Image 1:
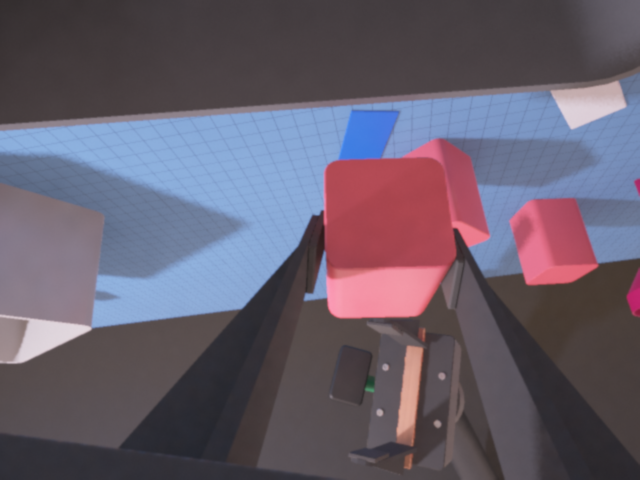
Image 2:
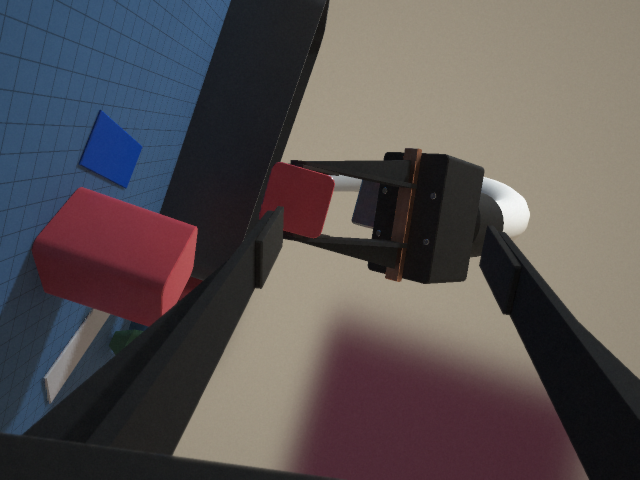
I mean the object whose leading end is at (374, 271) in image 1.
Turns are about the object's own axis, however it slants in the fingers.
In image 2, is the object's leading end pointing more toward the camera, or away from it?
Toward
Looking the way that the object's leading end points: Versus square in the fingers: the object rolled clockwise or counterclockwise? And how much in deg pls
Counterclockwise, 8°
